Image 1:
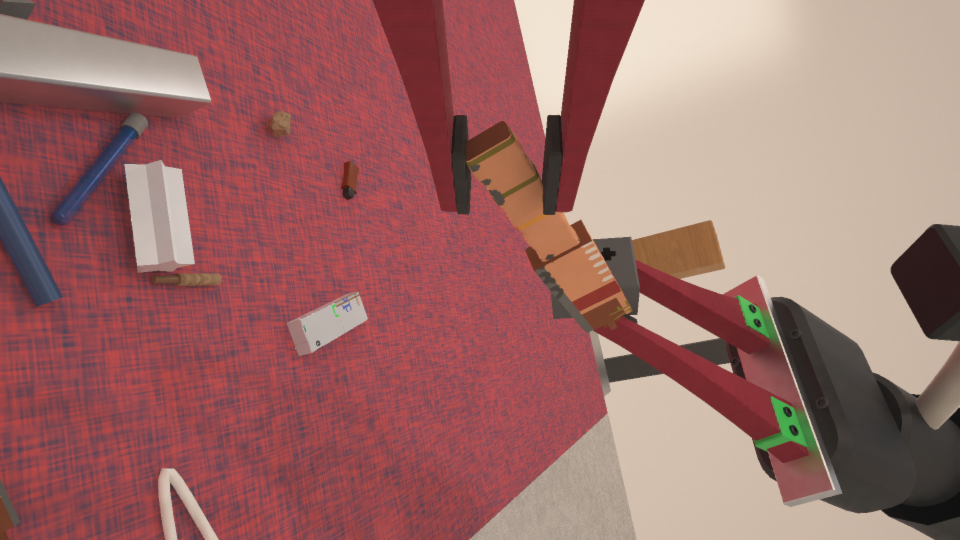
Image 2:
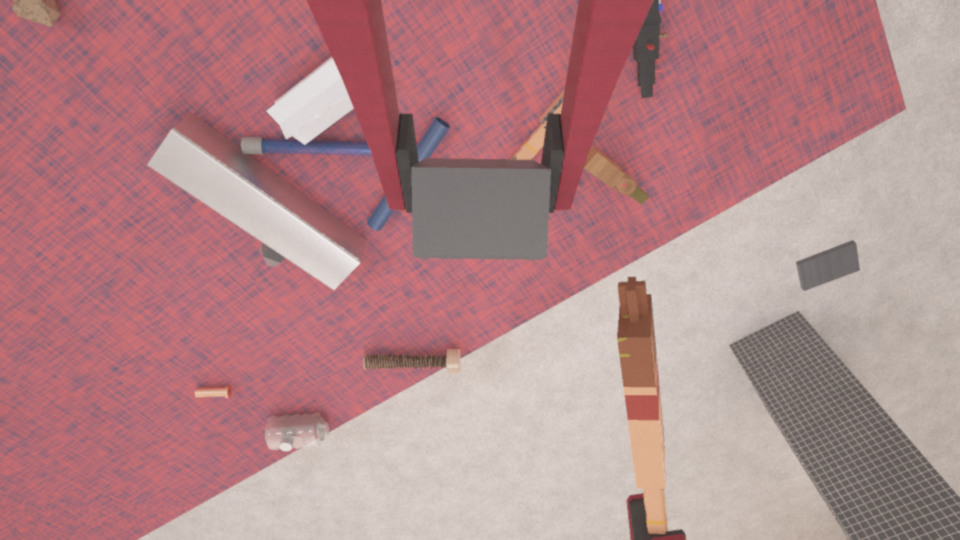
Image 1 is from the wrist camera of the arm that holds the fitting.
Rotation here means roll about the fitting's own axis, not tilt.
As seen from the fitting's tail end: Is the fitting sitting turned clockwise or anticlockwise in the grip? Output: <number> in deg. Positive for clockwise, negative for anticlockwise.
-20.2
